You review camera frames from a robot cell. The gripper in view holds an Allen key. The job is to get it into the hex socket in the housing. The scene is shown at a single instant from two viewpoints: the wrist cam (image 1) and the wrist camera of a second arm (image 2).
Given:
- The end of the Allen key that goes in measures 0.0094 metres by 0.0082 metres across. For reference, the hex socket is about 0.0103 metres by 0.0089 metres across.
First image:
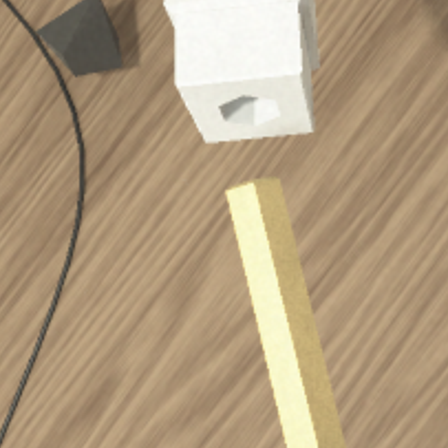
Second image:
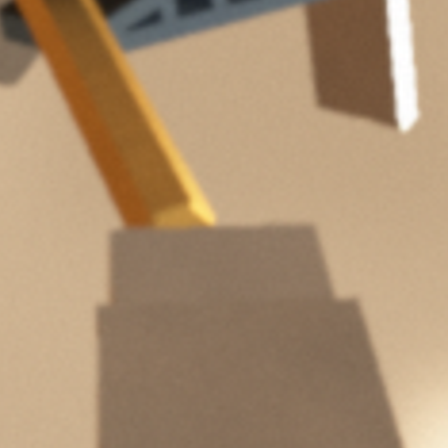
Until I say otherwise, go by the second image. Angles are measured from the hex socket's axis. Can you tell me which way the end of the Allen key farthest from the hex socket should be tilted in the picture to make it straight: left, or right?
Right
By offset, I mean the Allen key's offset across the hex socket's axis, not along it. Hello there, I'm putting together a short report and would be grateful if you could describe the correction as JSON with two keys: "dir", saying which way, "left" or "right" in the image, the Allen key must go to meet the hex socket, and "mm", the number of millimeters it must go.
{"dir": "right", "mm": 2}
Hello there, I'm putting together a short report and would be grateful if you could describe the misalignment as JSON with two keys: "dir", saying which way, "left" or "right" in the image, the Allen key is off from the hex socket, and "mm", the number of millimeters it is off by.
{"dir": "left", "mm": 2}
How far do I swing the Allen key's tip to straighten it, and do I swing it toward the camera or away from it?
12°, toward the camera
